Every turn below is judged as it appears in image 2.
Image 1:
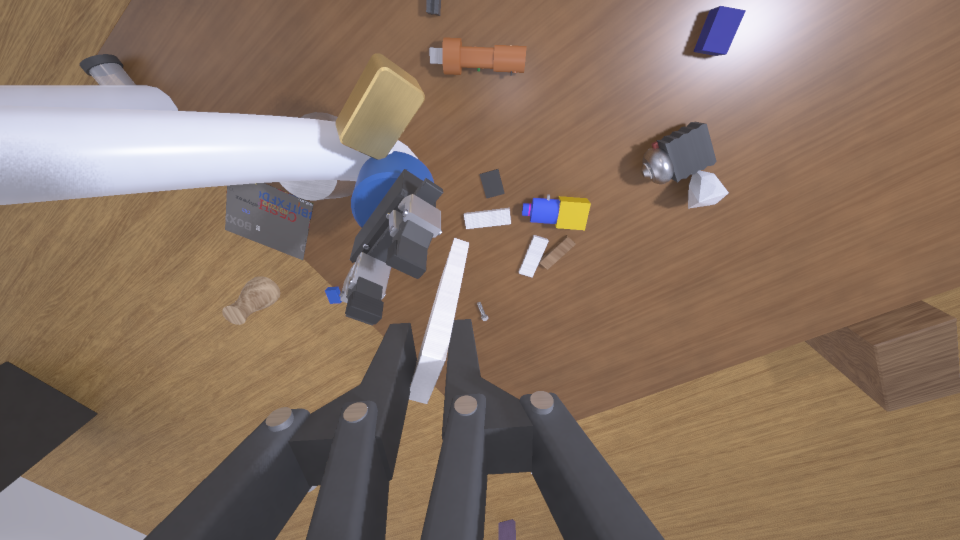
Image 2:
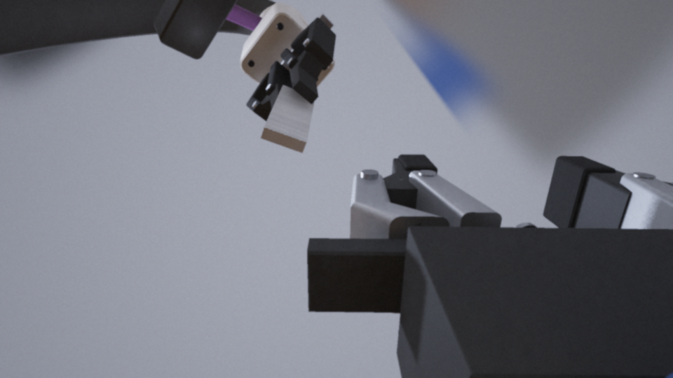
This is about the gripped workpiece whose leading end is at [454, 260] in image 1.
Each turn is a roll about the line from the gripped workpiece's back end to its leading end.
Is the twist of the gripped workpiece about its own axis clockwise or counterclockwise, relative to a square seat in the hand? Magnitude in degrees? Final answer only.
21° counterclockwise
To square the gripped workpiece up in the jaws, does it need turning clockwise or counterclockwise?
Clockwise
